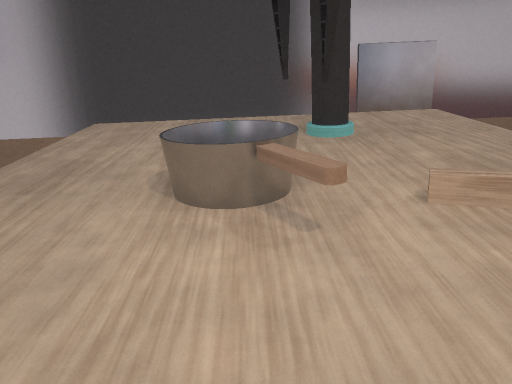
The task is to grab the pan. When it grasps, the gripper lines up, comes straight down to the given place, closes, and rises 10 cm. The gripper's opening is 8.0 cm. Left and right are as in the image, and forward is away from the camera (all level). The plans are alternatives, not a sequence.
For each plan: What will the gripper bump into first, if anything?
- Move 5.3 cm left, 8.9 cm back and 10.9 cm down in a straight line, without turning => The pan
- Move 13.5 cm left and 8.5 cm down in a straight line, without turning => The pan
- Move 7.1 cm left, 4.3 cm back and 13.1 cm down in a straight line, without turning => The pan
